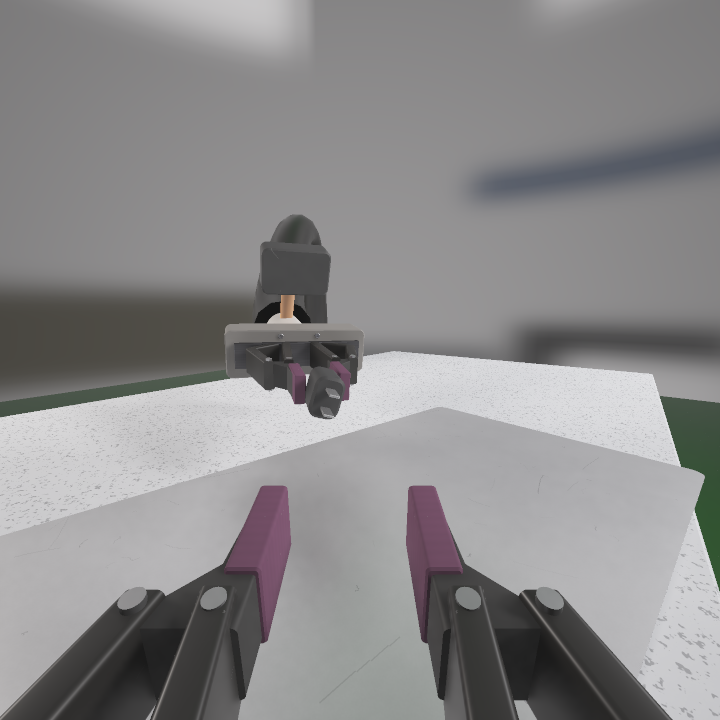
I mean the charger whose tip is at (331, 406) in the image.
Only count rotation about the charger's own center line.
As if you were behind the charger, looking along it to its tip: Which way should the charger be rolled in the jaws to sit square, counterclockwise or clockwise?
Clockwise
